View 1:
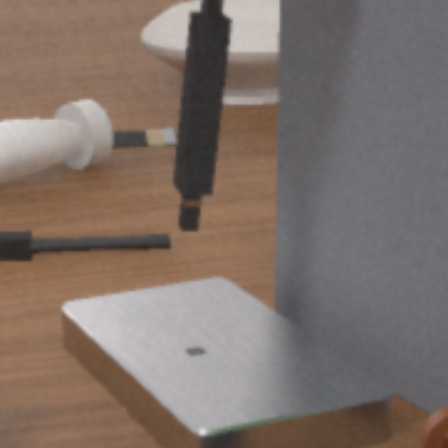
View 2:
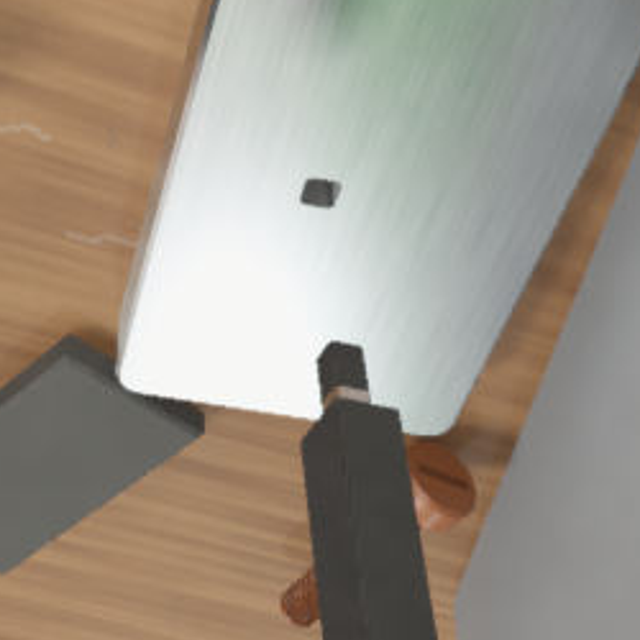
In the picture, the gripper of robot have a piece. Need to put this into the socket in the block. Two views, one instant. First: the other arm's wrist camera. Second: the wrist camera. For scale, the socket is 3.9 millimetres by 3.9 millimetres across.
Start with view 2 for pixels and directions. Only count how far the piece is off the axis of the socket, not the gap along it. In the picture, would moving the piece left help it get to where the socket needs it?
Yes
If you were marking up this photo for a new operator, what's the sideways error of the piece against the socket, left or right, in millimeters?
Right, 0.9 mm
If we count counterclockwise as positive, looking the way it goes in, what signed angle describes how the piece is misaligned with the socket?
-10°
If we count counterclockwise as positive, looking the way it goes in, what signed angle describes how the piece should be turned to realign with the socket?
10°
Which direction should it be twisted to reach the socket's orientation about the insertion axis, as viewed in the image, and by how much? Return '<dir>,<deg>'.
counterclockwise,10
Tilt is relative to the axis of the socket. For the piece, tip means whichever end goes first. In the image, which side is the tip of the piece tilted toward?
Left
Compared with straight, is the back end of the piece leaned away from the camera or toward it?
Away from the camera
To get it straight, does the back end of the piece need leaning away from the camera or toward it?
Toward the camera
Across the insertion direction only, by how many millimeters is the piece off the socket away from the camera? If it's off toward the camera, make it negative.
-2.9 mm
